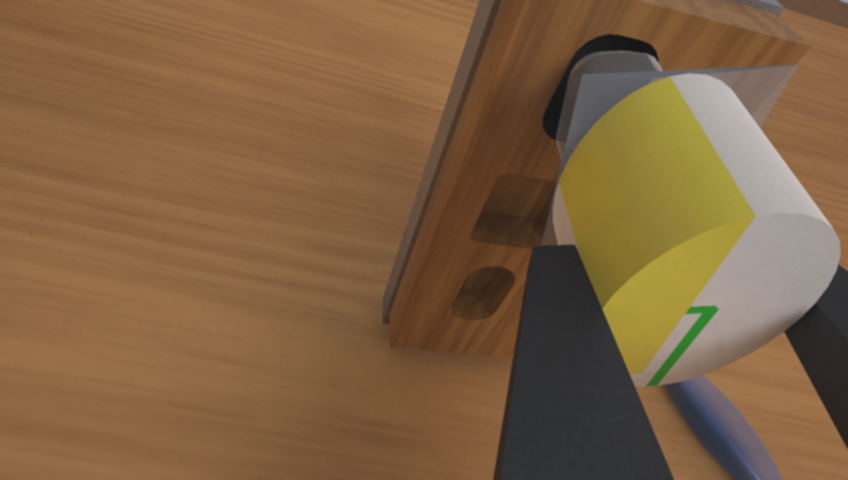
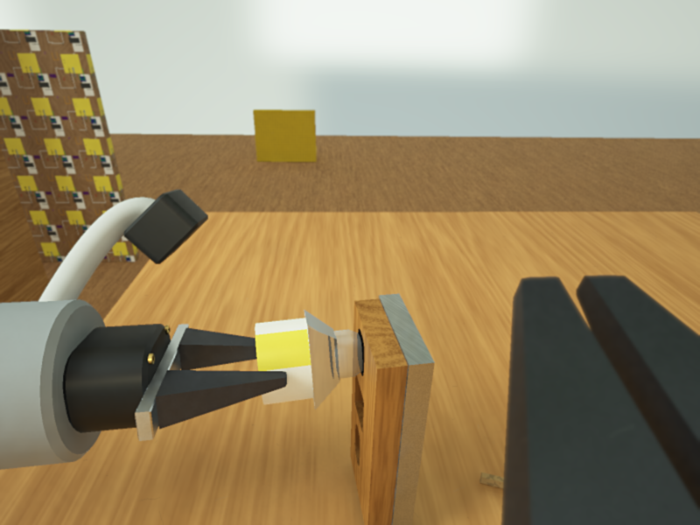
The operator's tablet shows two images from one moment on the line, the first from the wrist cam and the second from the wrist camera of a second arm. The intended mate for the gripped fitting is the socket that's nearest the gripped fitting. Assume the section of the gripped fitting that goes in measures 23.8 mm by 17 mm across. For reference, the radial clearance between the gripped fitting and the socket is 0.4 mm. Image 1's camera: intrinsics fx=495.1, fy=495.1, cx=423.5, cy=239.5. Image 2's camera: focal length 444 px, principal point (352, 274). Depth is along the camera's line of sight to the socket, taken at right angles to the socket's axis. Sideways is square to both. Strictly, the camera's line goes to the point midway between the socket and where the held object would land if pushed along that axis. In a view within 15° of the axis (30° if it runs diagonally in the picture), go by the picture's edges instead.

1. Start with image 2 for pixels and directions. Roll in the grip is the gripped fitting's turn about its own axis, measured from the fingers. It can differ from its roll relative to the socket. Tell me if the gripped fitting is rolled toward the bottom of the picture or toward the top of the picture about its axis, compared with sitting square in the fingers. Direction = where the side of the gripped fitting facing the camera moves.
Up
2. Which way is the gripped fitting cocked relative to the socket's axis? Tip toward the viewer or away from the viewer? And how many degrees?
1.3 degrees toward
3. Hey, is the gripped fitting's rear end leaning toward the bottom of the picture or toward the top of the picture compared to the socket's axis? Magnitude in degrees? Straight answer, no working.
1.4 degrees down
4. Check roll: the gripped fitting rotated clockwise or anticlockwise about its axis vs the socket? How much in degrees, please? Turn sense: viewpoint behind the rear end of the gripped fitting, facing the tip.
15.9 degrees anticlockwise
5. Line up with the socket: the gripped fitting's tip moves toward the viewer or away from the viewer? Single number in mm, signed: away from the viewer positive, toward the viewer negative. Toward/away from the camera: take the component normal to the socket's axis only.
0.2
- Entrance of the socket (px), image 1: (597, 95)
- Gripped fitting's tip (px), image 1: (599, 95)
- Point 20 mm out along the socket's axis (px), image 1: (628, 158)
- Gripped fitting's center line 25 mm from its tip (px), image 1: (636, 181)
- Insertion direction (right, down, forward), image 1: [-0.04, -0.75, 0.66]
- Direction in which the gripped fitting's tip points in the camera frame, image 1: [-0.03, -0.77, 0.64]
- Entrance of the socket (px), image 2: (360, 352)
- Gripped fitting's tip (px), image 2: (359, 351)
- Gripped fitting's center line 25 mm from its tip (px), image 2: (312, 357)
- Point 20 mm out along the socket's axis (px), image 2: (323, 356)
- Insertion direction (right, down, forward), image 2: [0.98, -0.07, 0.16]
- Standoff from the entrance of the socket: 0.5 mm
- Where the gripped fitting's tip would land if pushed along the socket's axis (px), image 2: (360, 351)
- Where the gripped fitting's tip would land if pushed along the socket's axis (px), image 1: (598, 93)
